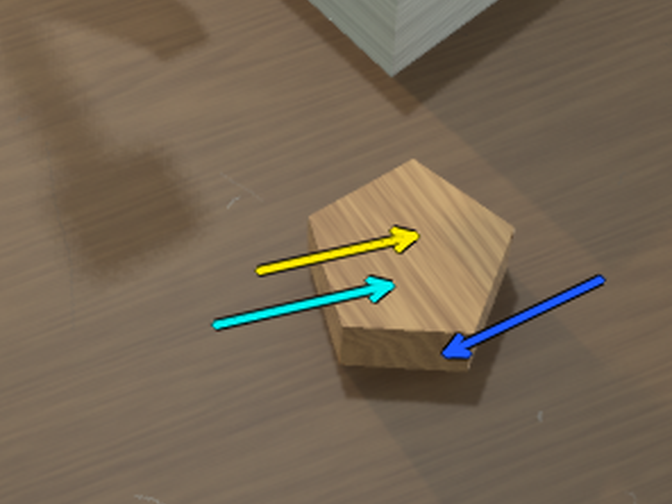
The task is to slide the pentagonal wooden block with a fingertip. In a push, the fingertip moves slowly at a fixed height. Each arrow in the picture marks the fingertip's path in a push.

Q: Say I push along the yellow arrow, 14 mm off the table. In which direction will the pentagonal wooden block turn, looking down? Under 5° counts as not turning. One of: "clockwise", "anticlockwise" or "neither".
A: clockwise
